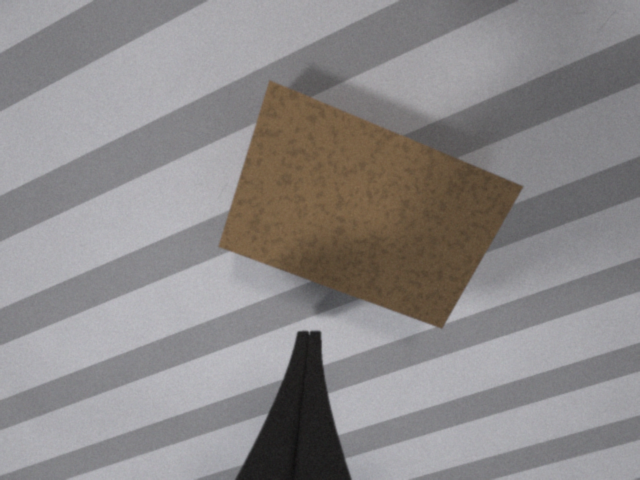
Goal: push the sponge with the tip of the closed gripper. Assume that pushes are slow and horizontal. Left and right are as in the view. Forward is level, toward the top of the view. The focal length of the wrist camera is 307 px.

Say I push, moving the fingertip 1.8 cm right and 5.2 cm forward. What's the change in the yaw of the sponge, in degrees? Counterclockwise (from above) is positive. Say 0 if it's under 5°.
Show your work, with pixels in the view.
The push goes from (309, 335) to (353, 222).
In the view, it goes mostly up.
The center of mass is at (361, 211).
The push's line passes through the center of mass.
Pushing up, through the center of mass, slides it with almost no turn.
Answer: 0
